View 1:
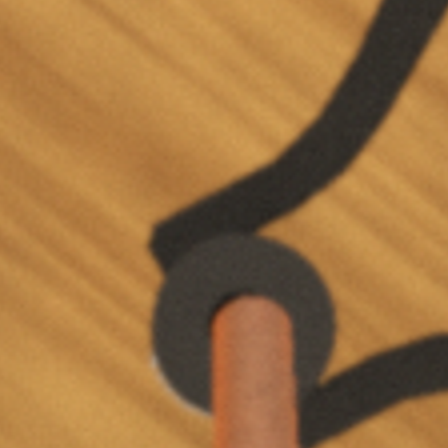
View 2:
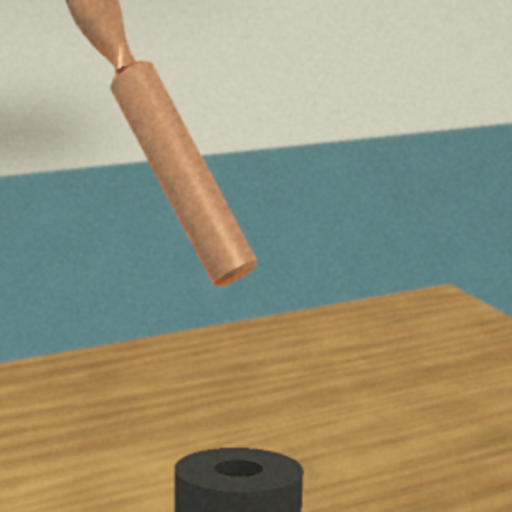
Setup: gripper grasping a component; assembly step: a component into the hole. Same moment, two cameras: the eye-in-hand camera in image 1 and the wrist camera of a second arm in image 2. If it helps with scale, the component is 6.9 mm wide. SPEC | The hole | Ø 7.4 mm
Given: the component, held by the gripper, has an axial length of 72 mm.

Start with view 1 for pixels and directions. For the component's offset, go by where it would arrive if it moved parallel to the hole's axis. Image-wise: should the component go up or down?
Up
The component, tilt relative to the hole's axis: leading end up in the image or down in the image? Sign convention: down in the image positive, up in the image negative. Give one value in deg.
-33.2
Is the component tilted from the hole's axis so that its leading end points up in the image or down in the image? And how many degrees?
Up, 33.2°
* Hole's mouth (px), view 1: [243, 326]
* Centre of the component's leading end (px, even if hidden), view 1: [252, 326]
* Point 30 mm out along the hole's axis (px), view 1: [259, 312]
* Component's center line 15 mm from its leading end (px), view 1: [254, 417]
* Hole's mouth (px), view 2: [238, 468]
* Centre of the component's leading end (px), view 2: [237, 276]
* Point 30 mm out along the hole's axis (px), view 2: [243, 264]
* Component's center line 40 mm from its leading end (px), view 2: [103, 23]
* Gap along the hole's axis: 28 mm
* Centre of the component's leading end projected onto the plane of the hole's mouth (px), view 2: [233, 465]
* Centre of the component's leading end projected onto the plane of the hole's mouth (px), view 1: [238, 337]
